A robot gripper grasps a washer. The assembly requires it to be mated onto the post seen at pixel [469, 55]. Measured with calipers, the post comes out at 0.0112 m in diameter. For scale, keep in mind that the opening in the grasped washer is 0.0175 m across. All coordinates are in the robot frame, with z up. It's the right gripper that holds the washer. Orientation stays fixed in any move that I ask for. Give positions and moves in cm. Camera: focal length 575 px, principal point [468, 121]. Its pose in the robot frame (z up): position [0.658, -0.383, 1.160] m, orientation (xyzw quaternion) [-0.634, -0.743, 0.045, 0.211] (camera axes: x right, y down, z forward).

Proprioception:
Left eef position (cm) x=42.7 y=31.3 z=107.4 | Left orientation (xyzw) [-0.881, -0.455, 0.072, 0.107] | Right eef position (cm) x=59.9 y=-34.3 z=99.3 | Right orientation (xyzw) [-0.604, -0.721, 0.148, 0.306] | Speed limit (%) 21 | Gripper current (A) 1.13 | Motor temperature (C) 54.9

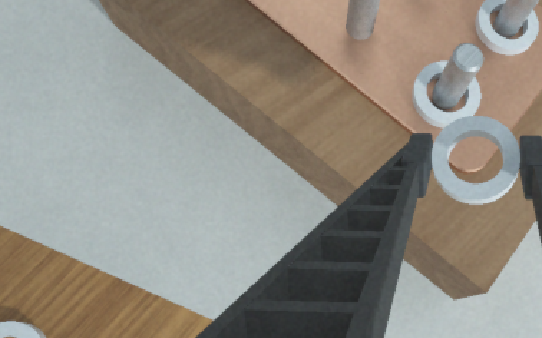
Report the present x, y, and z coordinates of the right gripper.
x=59.9 y=-34.3 z=99.3
